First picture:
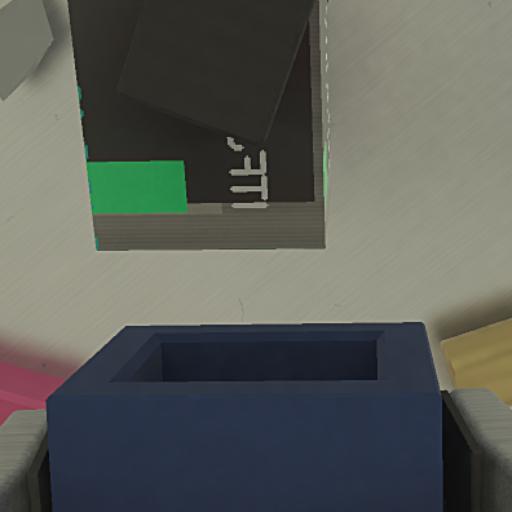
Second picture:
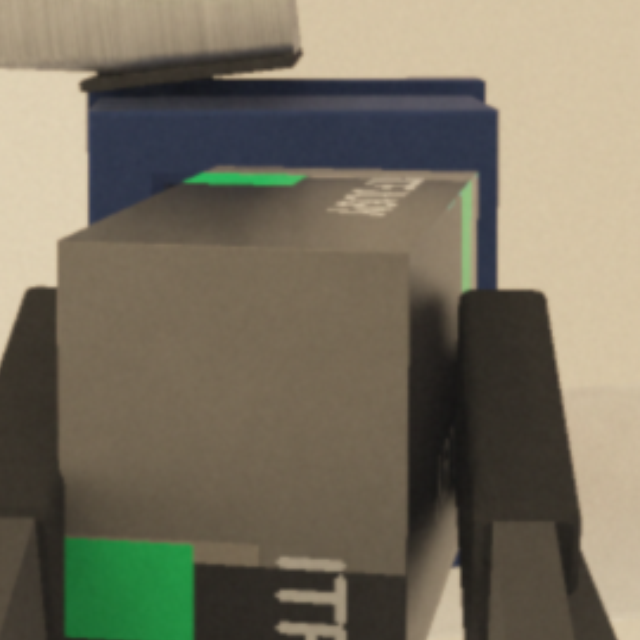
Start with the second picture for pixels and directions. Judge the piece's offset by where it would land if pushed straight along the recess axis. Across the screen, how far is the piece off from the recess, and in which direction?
3 mm to the right
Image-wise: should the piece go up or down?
Down
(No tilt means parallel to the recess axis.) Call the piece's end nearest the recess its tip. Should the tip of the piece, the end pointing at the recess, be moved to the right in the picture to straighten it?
No
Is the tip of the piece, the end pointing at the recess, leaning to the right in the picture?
Yes
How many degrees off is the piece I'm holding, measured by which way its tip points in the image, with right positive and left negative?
14°
